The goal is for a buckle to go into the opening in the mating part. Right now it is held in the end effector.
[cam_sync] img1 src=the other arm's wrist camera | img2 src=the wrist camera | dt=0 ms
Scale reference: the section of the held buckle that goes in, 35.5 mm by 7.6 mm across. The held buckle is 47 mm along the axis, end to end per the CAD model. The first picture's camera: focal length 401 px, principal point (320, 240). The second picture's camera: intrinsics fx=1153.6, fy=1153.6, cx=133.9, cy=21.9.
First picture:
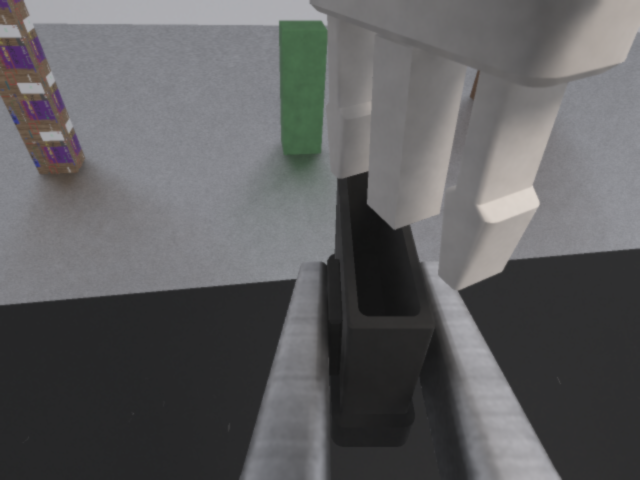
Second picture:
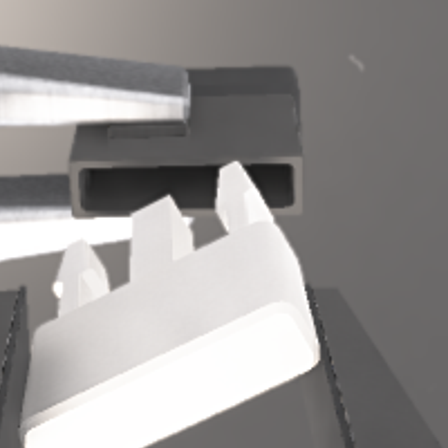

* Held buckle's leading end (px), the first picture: (402, 211)
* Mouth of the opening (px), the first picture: (376, 226)
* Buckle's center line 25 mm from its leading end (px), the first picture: (424, 19)
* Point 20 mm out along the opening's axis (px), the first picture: (390, 110)
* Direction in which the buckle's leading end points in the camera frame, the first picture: [0.04, 0.77, 0.64]
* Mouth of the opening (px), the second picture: (186, 187)
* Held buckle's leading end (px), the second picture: (161, 221)
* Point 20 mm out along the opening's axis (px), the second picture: (184, 250)
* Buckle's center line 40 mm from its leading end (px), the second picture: (166, 365)
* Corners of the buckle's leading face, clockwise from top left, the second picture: (65, 245), (237, 160), (259, 197), (88, 281)
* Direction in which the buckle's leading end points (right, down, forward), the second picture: [0.01, -0.30, 0.95]
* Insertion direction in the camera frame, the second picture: [0.05, -0.34, 0.94]
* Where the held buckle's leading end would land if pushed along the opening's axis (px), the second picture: (162, 202)
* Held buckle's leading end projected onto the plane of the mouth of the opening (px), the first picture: (396, 243)
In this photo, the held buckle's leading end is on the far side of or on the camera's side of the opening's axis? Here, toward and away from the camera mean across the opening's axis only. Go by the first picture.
Camera's side
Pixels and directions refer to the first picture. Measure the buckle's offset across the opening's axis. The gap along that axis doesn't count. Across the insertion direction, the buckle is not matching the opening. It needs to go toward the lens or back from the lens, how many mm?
Back from the lens, 3.4 mm.
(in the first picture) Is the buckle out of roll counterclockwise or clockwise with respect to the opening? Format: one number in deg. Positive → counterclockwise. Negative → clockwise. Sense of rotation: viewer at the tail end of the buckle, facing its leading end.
26
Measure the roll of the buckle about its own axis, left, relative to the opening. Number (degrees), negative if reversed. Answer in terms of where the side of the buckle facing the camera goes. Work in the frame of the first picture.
-26
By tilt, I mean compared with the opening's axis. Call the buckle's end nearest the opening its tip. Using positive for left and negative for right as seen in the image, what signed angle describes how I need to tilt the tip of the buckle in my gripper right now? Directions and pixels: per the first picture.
3°
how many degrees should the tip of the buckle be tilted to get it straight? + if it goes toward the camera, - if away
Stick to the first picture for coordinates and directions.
-2°
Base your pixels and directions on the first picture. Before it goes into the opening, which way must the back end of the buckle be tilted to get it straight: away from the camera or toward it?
The back end must be tilted 2° toward the camera.
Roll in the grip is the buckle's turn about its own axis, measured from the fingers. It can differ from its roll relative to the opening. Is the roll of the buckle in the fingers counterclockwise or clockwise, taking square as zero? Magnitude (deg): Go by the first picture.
Counterclockwise, 28°
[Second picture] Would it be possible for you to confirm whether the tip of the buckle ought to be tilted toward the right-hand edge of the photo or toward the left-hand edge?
It ought to be tilted toward the right-hand edge.
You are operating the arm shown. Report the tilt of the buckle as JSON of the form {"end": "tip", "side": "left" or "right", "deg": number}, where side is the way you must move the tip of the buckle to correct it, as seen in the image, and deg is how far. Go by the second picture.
{"end": "tip", "side": "right", "deg": 3}
